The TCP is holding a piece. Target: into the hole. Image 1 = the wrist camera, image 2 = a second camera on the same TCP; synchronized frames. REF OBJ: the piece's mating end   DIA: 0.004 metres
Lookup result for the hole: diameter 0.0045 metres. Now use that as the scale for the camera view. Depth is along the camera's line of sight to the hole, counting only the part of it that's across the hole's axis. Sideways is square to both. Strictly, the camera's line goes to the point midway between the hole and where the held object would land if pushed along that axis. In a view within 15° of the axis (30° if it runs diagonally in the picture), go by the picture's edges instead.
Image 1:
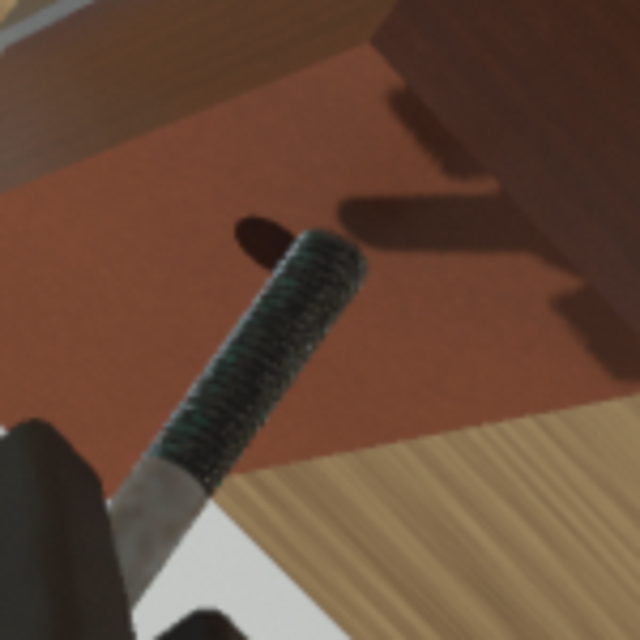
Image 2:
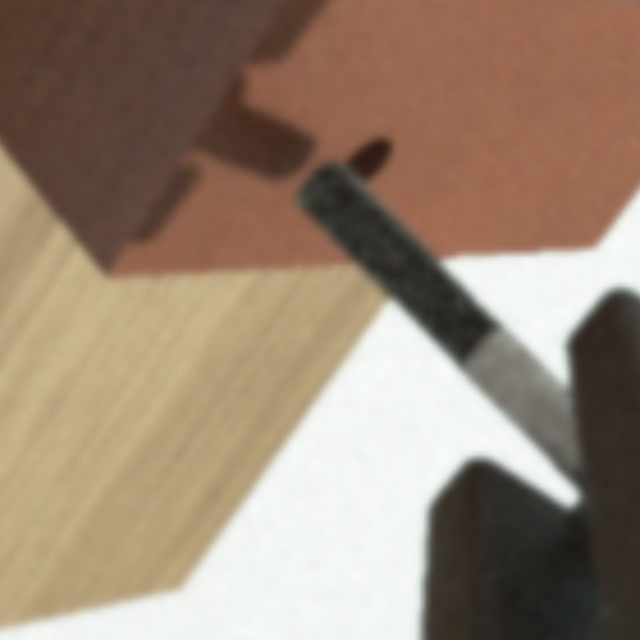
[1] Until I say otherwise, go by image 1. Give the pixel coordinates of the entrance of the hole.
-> (271, 246)
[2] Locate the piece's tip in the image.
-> (337, 252)
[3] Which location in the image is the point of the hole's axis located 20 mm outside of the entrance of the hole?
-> (74, 529)
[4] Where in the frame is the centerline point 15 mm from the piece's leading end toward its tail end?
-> (177, 476)
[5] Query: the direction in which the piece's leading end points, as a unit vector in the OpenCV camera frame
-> [0.59, -0.73, 0.35]
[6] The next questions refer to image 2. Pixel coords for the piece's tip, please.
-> (318, 181)
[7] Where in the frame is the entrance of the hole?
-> (364, 164)
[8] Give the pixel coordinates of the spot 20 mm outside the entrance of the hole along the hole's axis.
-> (565, 385)
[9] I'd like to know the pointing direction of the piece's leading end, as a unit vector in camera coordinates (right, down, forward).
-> [-0.65, -0.65, 0.38]
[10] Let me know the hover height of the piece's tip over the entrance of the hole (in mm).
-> 1.9 mm
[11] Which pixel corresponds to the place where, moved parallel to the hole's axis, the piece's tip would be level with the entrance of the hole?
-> (299, 160)
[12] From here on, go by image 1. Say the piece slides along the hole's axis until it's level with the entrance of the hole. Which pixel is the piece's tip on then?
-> (355, 225)
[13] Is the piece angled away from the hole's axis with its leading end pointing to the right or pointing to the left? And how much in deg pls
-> right, 1°
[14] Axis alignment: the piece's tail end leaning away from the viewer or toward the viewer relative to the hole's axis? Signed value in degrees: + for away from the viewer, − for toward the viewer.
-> 4
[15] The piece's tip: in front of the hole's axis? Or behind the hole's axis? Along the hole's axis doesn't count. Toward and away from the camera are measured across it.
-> in front
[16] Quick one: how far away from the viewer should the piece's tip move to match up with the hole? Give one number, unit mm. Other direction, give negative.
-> 6.1
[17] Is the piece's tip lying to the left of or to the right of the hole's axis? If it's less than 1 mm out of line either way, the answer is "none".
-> right
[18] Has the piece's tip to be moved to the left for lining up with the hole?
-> yes
